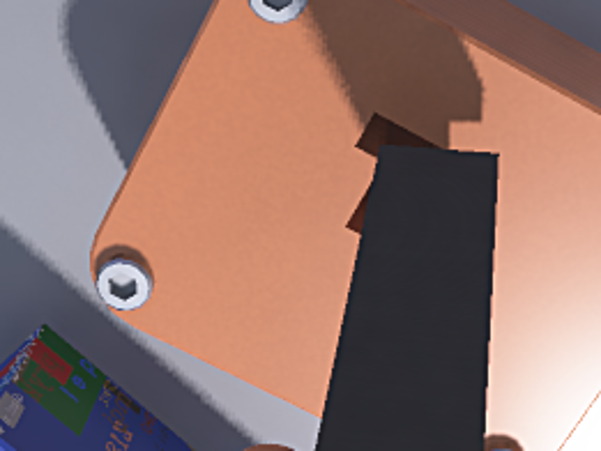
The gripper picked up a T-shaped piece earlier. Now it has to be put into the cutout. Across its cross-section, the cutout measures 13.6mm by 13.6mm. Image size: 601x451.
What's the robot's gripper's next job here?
Tilt the T-shaped piece's rear end 3° to the right and 7° toward the viewer, pivoting on its tip. Roll it 26° clockwise, as seen from its rear end. Move the T-shaped piece 0.004 m to the left and 0.001 m away from the viewer. Then push it straight in.
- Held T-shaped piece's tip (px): (436, 200)
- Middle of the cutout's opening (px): (398, 191)
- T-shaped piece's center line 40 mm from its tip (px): (407, 427)
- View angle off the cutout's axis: 21°
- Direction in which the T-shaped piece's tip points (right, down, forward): [0.08, -0.51, 0.85]
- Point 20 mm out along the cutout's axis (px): (393, 264)
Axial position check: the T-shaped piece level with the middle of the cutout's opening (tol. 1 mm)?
No
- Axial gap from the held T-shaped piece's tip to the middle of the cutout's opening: 0.005 m
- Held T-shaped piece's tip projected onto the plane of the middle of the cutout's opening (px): (436, 182)
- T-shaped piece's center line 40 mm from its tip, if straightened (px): (434, 380)
